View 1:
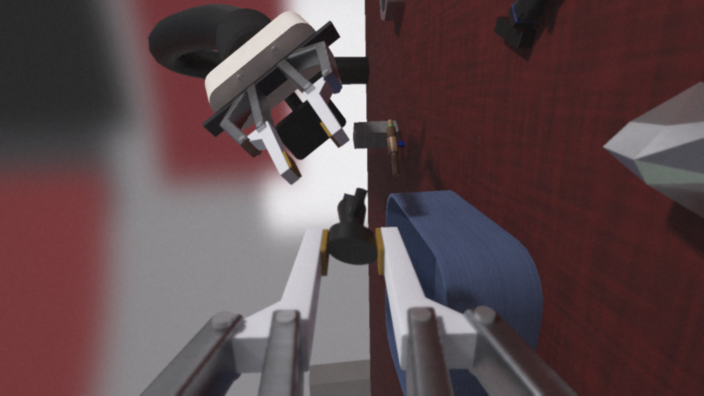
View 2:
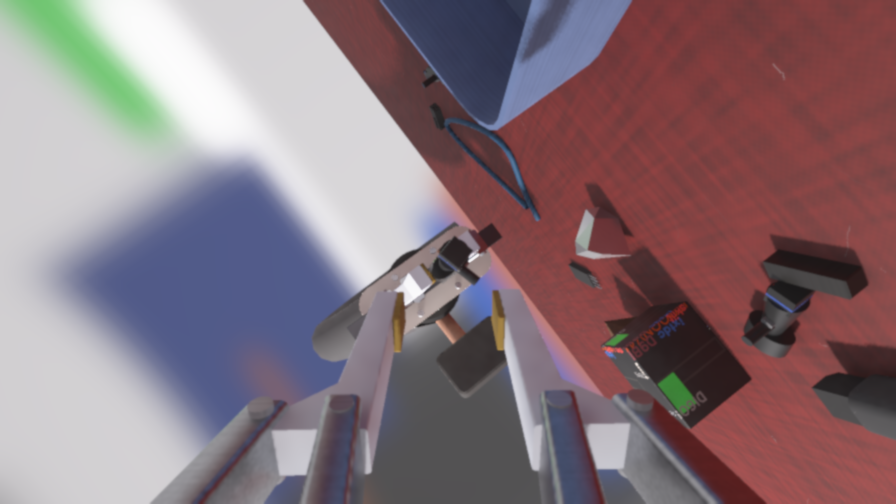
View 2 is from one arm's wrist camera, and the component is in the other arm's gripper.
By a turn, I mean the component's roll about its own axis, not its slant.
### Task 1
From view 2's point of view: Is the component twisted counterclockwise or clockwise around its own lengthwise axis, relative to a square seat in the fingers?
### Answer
Counterclockwise
